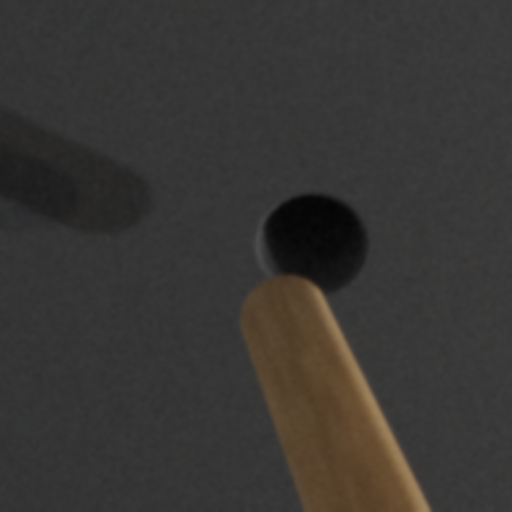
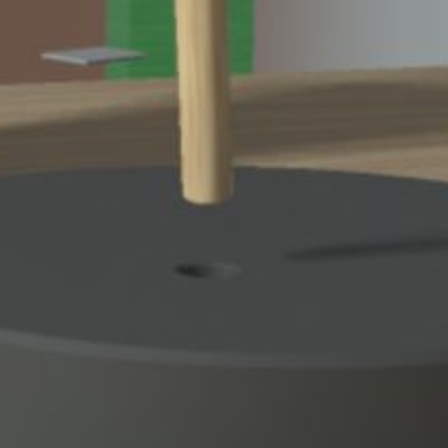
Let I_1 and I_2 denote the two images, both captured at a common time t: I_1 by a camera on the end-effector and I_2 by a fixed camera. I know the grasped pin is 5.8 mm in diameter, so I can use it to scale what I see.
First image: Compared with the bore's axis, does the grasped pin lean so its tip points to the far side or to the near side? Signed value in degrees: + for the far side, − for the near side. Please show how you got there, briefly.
Tip at (283, 316)
20 mm back along its center line: (333, 435)
If it were straight, that would be at (266, 470)
The difference has a component of 35.8 px to the near side
At about 15.97 px/mm, that's 35.8 / 15.97 = 2.2 mm
Its tail end leans asin(2.2 / 20) = 6° that way, so its tip points to the far side
So: 6
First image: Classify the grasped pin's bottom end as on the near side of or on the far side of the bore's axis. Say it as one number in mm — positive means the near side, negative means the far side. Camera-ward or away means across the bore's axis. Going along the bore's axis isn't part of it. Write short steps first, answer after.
The first image: tip at (283, 316), bore at (311, 244)
The second image: tip at (208, 193), bore at (208, 270)
Let g be the gap along the axis, d the offset away from the first image's camera, and s the offset to the right in the first image
s ≈ -1.4 mm
In the first image it looks 4.9 mm out along the axis: 0.39 g + 0.92 d + 0.01 s = 4.9
In the second image it looks 9.0 mm out along the axis: 0.98 g + 0.15 d - 0.16 s = 9.0
Solving: g = 8.7 mm, d = 1.7 mm
So: -1.7
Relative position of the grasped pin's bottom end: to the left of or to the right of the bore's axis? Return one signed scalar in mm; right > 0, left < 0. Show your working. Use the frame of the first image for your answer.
Tip at (283, 316), bore at (311, 244)
Gap along the axis ≈ 8.8 mm
Pushed straight in, it lands at (289, 264)
Its miss has a component of 19.9 px left
Scale that way ≈ 13.95 px/mm
Offset = 19.9 / 13.95 = 1.4 mm
So: -1.4
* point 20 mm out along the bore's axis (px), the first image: (300, 373)
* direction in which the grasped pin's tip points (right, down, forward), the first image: [-0.23, -0.15, 0.96]
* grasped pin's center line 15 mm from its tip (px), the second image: (204, 72)
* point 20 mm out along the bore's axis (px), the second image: (211, 101)
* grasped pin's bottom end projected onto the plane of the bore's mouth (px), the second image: (207, 266)
